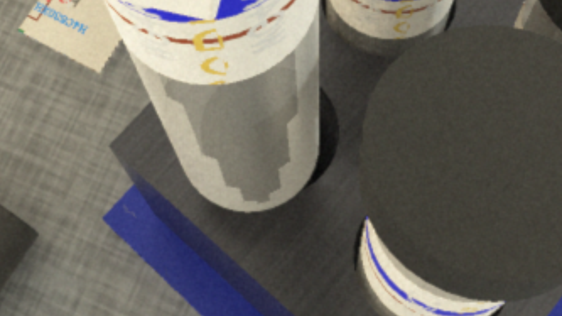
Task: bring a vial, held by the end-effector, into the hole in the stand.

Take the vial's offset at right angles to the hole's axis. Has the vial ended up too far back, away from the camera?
No
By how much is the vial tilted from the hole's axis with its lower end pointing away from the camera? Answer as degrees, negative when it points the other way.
0.0
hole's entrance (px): (268, 129)
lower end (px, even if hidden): (248, 143)
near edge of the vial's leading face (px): (259, 205)
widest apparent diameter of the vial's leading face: 125 px
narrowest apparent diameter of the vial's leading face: 119 px
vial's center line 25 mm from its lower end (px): (237, 96)
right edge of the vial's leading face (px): (310, 133)
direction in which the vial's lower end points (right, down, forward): [0.17, 0.45, 0.87]
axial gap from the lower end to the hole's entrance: 15.6 mm
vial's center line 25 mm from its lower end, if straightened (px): (237, 96)
